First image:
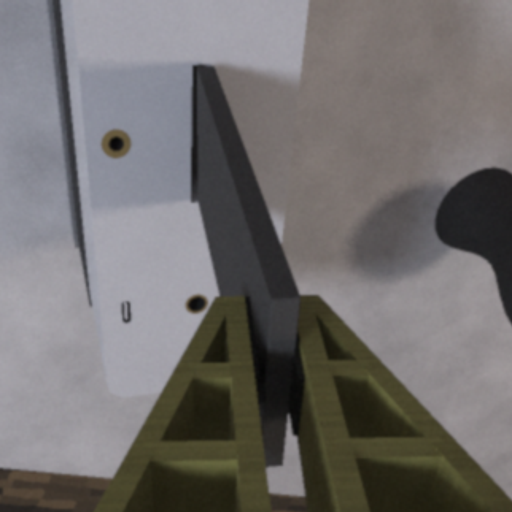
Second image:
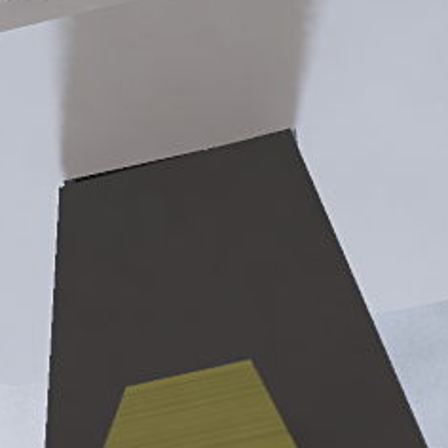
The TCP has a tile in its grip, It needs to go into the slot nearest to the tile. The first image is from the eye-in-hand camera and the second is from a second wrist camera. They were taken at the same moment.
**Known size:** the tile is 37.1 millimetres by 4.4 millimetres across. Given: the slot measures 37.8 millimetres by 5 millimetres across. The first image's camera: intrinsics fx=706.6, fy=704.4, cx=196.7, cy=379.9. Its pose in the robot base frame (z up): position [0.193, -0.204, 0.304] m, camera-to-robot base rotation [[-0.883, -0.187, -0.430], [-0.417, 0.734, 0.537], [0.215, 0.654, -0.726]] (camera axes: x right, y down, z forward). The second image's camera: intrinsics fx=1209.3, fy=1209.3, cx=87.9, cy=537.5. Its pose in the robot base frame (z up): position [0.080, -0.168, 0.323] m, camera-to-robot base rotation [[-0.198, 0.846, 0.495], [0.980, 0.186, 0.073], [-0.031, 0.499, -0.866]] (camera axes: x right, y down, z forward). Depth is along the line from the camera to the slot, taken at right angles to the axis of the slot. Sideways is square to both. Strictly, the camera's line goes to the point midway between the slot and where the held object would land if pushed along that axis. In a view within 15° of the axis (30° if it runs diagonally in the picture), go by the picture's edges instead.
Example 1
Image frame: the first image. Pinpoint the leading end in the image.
(205, 138)

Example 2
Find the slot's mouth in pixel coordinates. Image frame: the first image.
(200, 137)

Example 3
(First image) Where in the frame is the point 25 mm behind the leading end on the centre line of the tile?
(218, 182)

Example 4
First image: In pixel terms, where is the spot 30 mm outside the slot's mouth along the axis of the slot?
(228, 188)

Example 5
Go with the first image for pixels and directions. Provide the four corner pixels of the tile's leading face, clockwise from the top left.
(196, 66), (214, 65), (213, 202), (198, 203)

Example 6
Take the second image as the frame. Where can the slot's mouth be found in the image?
(181, 170)

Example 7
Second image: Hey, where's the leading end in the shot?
(175, 170)

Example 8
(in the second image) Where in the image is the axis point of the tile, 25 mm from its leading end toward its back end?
(186, 230)

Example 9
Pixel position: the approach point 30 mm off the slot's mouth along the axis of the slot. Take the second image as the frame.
(188, 221)

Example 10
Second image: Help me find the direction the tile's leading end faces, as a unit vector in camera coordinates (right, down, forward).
[0.00, -0.59, 0.81]

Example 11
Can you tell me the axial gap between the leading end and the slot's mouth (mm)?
2.8

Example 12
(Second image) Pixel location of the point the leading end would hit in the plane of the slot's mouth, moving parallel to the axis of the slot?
(175, 166)

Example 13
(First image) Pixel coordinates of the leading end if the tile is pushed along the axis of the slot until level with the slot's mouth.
(203, 134)

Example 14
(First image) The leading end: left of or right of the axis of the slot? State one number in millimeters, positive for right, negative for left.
1.1

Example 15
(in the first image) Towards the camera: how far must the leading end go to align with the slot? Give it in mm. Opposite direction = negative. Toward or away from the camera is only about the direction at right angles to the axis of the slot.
-0.3

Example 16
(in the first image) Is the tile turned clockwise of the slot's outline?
No.
